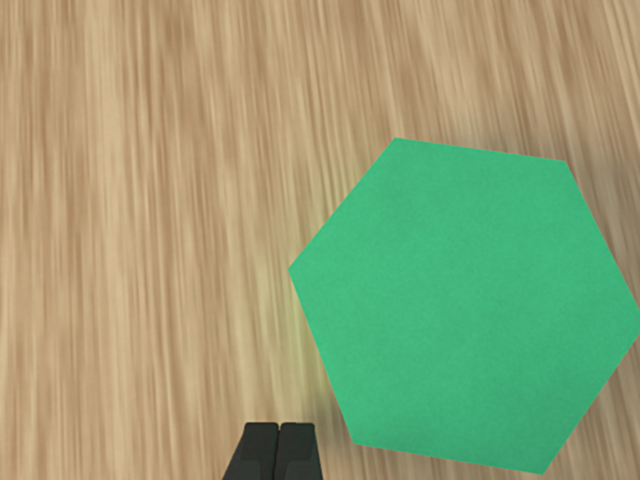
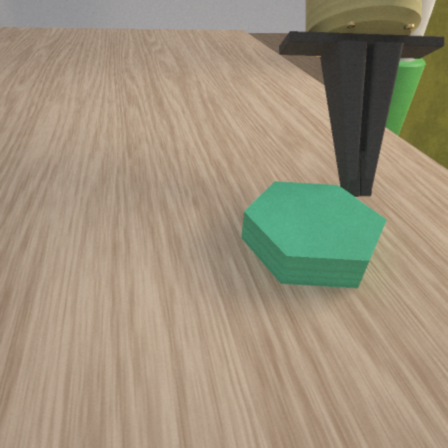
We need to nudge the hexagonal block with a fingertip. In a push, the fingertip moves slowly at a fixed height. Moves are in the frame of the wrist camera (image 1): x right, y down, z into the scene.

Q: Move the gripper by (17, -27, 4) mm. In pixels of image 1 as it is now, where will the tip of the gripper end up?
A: (352, 317)

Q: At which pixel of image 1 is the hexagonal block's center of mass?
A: (452, 297)

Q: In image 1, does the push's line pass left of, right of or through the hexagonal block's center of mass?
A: Left of it

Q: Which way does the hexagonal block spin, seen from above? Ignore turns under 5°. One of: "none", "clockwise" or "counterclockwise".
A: clockwise
